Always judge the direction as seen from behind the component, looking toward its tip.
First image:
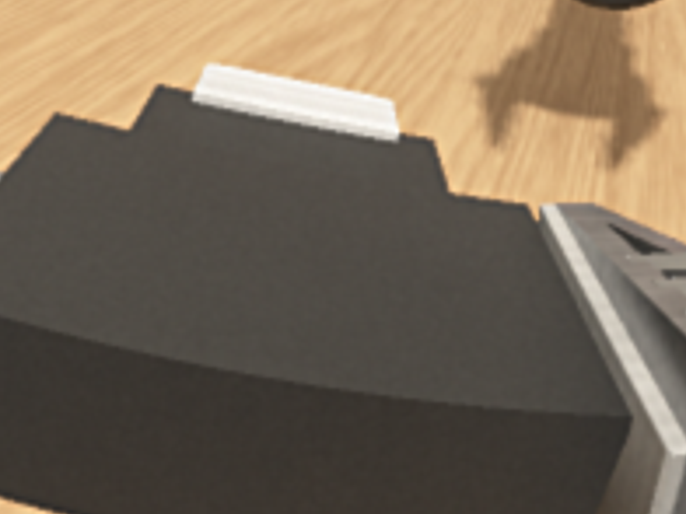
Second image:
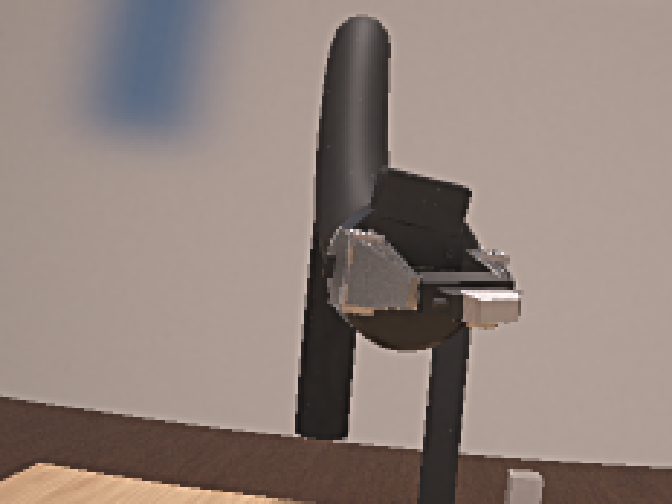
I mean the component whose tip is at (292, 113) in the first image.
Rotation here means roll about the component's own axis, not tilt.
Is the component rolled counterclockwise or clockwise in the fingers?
clockwise
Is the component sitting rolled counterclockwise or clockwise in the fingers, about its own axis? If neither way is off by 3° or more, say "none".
clockwise
